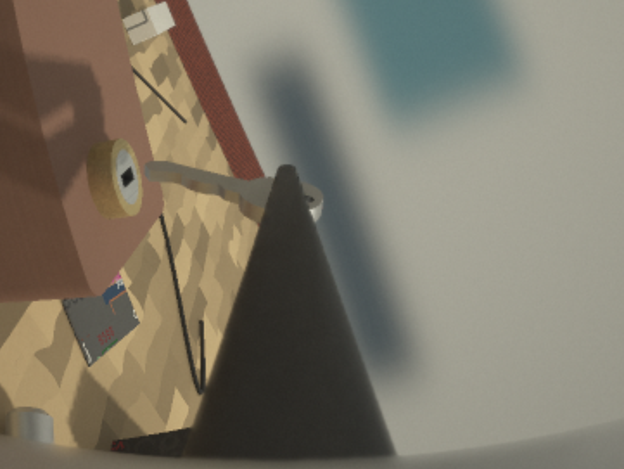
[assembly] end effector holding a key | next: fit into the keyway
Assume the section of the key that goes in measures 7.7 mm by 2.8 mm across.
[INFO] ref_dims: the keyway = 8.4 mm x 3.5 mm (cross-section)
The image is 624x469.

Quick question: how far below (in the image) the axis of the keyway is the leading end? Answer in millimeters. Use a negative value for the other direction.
-1.4
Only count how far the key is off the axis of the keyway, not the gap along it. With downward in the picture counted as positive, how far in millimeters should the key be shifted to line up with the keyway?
+1.4 mm
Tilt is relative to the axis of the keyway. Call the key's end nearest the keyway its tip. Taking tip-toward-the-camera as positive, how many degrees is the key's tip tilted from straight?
-10 degrees
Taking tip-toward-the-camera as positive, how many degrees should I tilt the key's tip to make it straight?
10 degrees
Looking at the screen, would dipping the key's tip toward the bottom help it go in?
Yes
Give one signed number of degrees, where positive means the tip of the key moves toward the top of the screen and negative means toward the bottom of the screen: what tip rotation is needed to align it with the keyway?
-22
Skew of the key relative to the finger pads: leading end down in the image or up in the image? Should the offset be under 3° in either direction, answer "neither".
Up
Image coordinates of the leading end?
[146, 167]
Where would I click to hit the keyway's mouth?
[127, 177]
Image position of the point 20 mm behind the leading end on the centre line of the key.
[221, 187]
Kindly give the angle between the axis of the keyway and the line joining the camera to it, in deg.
69
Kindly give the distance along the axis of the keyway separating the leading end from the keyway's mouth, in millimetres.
5.6
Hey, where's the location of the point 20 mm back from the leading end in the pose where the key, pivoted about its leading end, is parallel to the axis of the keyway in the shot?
[225, 154]
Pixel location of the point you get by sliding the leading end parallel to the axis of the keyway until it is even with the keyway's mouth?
[125, 171]
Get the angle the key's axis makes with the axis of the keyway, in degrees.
24
